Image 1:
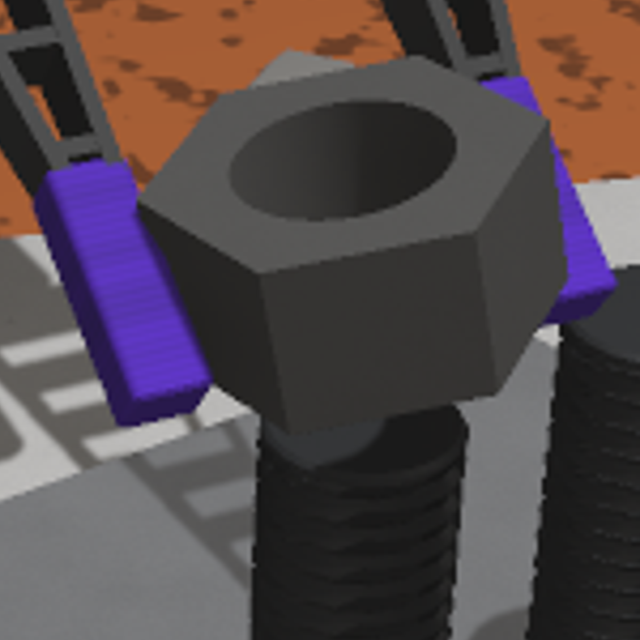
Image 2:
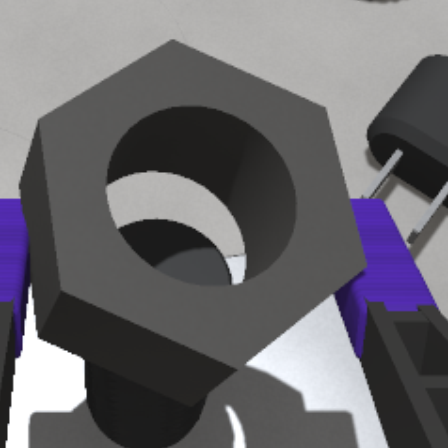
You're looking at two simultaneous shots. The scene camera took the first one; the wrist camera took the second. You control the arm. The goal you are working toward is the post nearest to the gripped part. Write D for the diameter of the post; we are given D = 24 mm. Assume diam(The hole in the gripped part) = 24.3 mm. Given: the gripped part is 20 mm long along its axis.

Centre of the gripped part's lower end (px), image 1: (369, 320)
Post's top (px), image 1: (364, 419)
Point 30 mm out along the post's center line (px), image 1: (380, 180)
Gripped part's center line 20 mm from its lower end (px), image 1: (343, 162)
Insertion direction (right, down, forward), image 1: [-0.05, 0.82, 0.57]
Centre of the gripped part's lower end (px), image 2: (162, 250)
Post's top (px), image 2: (157, 285)
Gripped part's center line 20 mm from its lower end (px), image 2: (202, 193)
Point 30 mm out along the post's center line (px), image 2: (168, 194)
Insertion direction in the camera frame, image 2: [0.00, 0.49, 0.87]
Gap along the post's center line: 12.9 mm
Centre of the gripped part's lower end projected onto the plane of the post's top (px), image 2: (158, 285)
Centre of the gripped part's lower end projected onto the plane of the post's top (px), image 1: (363, 419)

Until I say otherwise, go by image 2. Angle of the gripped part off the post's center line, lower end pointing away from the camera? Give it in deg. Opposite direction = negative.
2

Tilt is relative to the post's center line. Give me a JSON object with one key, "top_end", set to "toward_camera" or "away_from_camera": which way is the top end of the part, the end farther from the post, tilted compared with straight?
{"top_end": "toward_camera"}

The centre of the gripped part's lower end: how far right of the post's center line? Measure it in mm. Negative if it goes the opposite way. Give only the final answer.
0.1
